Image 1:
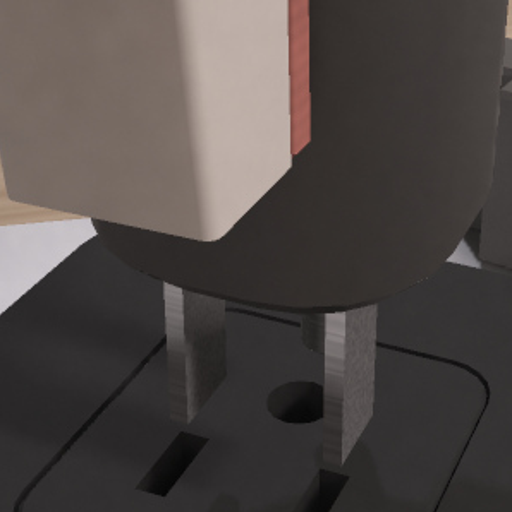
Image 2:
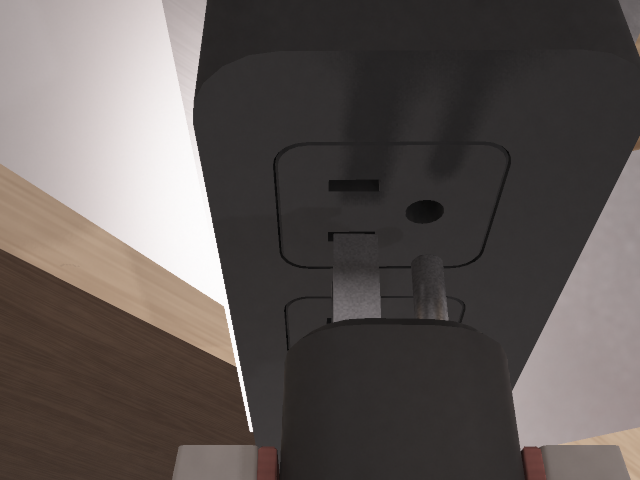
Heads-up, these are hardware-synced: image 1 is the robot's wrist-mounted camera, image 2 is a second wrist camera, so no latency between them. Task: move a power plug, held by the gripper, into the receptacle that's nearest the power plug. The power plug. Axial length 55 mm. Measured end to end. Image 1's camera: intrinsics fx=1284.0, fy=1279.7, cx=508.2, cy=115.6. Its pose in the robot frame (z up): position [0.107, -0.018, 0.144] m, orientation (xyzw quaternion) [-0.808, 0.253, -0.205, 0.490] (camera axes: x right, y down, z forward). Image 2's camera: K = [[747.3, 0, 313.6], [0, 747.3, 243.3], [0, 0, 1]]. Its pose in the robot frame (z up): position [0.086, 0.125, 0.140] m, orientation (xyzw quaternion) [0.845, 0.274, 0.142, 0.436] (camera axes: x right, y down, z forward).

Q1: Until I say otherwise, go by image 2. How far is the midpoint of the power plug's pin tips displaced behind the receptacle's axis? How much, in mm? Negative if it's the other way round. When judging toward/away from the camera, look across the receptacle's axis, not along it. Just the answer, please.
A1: +2.5
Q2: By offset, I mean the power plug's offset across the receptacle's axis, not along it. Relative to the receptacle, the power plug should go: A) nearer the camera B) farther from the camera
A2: A
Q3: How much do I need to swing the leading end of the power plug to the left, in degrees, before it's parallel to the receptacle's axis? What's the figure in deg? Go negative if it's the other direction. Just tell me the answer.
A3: +1
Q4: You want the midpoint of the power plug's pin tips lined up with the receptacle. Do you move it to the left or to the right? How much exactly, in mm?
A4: 0.3 mm right
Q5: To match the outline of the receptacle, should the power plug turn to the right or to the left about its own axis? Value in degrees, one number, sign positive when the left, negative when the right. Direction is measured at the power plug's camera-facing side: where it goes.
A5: 0
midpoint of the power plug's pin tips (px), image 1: (300, 382)
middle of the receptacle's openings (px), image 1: (271, 443)
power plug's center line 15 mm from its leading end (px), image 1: (301, 226)
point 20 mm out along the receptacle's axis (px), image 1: (272, 241)
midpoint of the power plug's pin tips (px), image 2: (387, 260)
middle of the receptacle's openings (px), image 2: (386, 212)
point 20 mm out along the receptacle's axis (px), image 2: (394, 327)
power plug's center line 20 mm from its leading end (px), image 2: (393, 383)
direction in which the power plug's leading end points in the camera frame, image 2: [0.02, -0.82, 0.58]
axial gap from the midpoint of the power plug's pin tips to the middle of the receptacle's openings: 7.2 mm
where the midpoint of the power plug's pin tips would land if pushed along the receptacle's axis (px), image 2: (384, 222)
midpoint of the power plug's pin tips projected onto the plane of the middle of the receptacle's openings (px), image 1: (299, 450)
